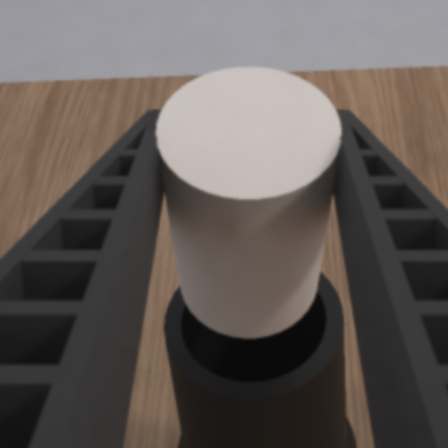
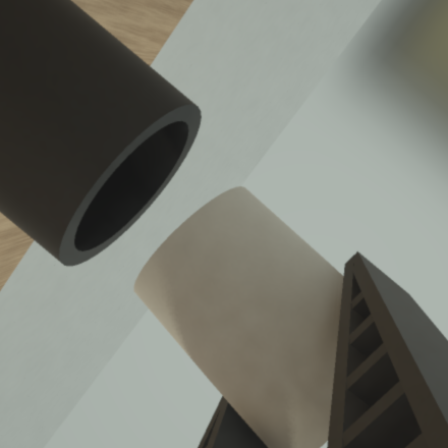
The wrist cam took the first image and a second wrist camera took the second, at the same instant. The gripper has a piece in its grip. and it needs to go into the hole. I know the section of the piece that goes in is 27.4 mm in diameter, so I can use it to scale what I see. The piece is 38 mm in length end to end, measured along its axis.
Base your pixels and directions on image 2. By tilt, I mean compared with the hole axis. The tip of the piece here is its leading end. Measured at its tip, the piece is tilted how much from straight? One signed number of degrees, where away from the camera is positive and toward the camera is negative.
+4°
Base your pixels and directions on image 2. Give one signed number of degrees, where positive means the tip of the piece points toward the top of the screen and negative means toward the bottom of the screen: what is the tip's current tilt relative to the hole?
6
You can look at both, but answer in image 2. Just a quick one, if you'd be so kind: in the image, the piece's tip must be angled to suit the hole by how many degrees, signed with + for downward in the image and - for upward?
+6°
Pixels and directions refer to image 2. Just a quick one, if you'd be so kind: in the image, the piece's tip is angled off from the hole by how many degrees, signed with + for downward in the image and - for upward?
-6°
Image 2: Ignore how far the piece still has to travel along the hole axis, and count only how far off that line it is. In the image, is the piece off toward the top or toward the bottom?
Bottom
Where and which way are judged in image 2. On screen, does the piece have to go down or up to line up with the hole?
Up
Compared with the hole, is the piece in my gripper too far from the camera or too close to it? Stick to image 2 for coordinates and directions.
It's too close to the camera.
